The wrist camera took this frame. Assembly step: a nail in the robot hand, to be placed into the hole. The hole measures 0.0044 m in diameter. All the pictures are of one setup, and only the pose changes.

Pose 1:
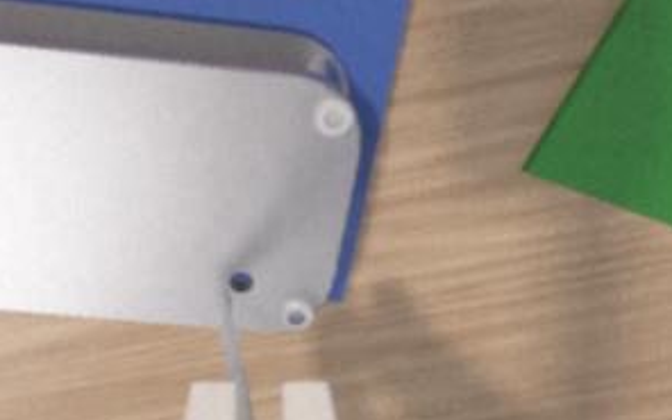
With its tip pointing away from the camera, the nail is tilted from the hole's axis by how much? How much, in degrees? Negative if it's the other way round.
5
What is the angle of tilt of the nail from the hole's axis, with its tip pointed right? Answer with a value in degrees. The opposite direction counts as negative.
-6
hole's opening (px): [241, 282]
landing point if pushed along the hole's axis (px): [220, 283]
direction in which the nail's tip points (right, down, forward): [-0.12, -0.42, 0.90]

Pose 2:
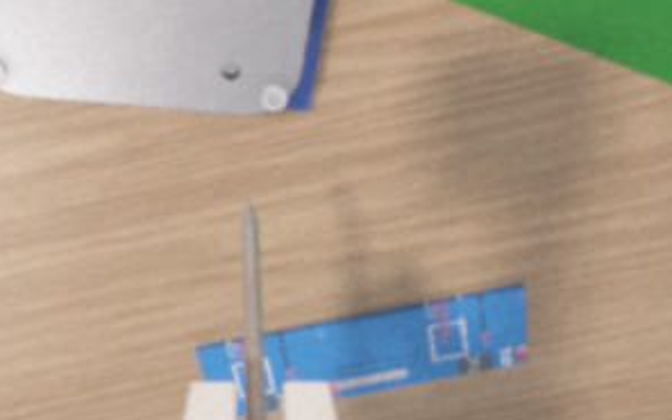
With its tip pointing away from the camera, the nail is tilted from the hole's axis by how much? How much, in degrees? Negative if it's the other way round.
-17
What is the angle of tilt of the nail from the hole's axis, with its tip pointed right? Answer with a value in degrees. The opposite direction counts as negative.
4
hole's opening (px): [231, 71]
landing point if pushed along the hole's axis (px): [230, 56]
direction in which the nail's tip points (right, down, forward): [-0.02, -0.74, 0.67]
